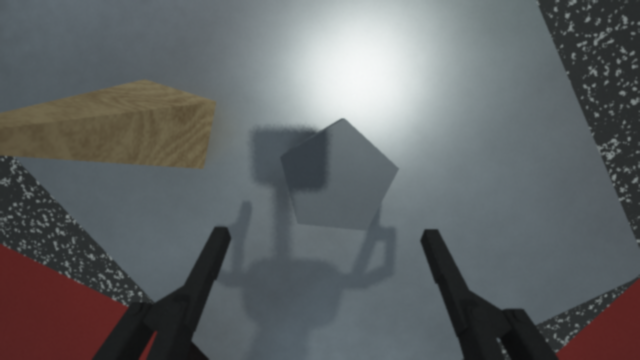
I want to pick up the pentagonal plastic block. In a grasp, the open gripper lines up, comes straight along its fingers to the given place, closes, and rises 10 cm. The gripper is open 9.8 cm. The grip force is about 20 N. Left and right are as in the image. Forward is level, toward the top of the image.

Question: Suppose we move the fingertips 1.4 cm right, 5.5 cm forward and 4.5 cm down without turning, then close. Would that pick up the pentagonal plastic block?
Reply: No.

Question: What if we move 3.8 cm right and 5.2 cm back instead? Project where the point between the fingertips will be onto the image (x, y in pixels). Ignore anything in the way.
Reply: (392, 320)

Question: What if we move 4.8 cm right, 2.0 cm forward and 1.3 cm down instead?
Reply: (414, 189)

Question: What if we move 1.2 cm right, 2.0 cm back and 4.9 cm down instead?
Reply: (341, 228)

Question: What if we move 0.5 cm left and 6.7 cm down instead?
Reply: (318, 194)

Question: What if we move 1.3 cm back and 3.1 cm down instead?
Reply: (325, 230)

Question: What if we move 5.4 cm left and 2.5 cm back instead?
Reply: (225, 274)

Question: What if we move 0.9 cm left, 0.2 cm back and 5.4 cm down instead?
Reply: (312, 202)
